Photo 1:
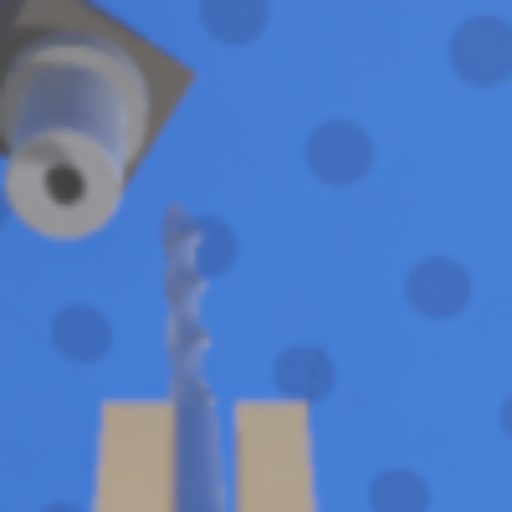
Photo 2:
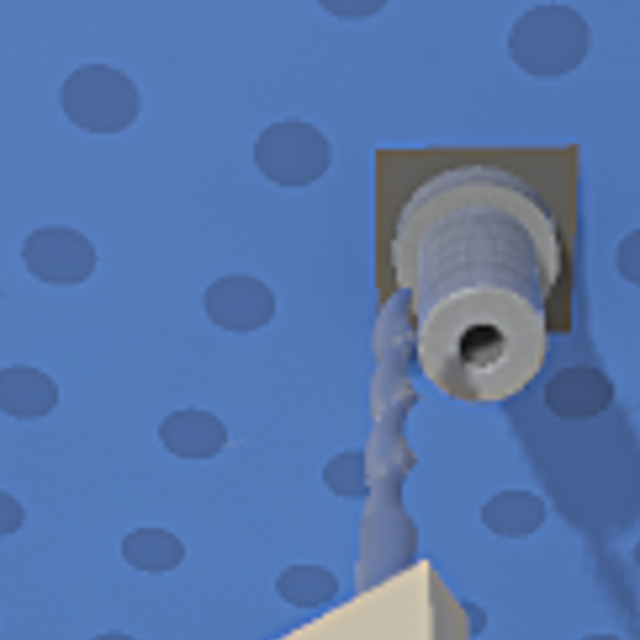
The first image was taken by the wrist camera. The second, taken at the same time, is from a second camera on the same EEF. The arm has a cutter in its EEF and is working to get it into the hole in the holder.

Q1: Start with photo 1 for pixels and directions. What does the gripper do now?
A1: Swing the cutter's rear end 2 degrees to the left, pivoting on its leading end. Move the cutter 11.2 mm to the left and 2.7 mm away from the viewer. Then guide it straight in.
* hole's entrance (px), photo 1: (62, 187)
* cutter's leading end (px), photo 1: (181, 218)
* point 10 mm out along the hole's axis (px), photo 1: (55, 234)
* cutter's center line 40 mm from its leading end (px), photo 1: (195, 459)
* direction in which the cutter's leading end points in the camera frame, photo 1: [-0.04, -0.59, 0.81]
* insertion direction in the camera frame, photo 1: [0.00, -0.59, 0.81]
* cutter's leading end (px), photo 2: (398, 305)
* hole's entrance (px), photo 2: (482, 347)
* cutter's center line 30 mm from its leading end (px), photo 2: (390, 494)
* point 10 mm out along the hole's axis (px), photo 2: (486, 405)
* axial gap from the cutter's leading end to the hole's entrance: 9.8 mm
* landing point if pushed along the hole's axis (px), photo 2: (398, 252)
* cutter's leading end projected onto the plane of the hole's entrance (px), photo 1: (182, 172)
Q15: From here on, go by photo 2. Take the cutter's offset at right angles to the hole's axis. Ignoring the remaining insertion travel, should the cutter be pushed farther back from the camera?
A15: Yes.
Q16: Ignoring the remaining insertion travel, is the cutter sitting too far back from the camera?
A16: No.
